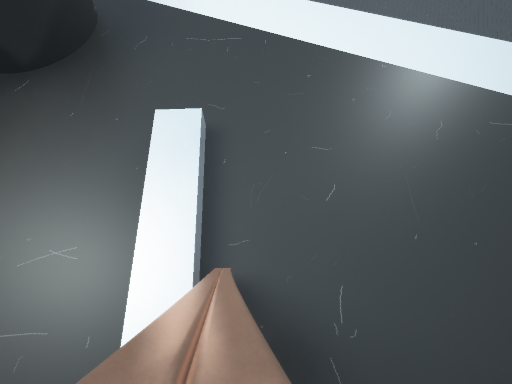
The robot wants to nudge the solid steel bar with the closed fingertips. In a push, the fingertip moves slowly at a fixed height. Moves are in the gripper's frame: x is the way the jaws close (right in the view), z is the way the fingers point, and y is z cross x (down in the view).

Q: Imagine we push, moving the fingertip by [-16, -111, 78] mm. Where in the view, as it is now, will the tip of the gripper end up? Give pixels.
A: [207, 86]

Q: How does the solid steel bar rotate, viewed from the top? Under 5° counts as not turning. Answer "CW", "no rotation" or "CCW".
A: no rotation
